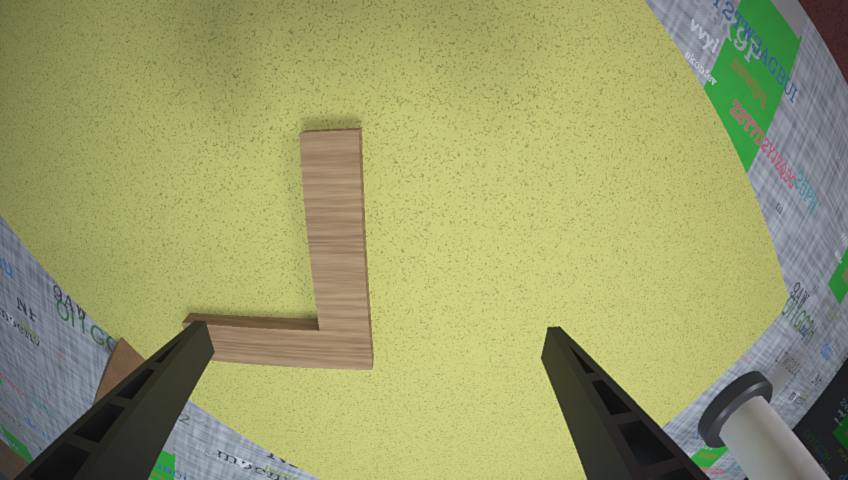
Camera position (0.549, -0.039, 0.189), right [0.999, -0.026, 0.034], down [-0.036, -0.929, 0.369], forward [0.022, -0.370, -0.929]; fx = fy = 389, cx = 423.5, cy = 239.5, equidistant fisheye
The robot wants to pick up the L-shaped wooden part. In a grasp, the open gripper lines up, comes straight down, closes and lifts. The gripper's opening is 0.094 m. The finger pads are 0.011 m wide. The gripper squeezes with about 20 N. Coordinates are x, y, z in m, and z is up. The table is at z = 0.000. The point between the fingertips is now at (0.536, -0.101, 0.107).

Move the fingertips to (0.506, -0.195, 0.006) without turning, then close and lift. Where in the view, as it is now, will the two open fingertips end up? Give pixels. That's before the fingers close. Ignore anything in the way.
(278, 365) and (427, 370)

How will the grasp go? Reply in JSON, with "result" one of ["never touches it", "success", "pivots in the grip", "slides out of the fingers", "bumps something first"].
{"result": "bumps something first"}

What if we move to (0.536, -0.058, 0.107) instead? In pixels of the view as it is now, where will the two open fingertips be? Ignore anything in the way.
(171, 191) and (562, 190)

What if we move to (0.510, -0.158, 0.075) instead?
(227, 397) and (440, 408)

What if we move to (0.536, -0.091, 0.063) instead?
(254, 247) and (510, 249)

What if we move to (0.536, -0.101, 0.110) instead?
(205, 343) and (547, 350)
